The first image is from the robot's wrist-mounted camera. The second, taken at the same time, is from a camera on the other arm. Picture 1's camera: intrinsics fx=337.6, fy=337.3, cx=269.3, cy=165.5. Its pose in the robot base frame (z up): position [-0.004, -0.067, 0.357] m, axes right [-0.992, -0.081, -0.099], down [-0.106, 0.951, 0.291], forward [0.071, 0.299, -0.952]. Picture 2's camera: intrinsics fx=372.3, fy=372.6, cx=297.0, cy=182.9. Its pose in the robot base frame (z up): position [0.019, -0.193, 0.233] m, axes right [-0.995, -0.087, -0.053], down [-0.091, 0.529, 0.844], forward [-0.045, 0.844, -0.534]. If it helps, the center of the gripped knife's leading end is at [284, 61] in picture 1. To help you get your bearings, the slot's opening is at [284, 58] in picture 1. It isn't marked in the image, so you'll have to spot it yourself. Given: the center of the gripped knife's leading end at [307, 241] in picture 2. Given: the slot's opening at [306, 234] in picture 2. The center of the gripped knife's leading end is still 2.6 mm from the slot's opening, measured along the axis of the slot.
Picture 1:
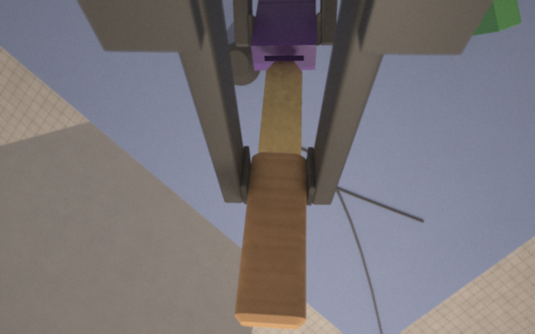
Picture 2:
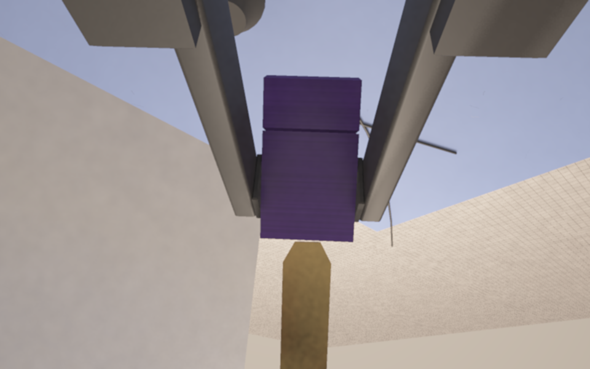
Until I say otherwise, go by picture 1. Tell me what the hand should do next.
Twist the gripped knife 3° counterclockwise, as seen from its rear end. Then guide it straight in.
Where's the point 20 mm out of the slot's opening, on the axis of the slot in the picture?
[282, 85]
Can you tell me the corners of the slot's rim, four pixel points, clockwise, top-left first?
[264, 55], [304, 55], [304, 60], [264, 61]
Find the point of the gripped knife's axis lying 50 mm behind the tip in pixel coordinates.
[280, 139]
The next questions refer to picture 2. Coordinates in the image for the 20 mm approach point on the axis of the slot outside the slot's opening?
[304, 286]
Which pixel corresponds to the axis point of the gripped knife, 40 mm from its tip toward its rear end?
[304, 343]
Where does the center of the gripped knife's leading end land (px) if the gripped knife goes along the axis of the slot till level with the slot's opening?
[307, 234]
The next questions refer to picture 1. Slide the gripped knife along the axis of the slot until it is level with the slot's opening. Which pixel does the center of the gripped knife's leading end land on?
[284, 57]
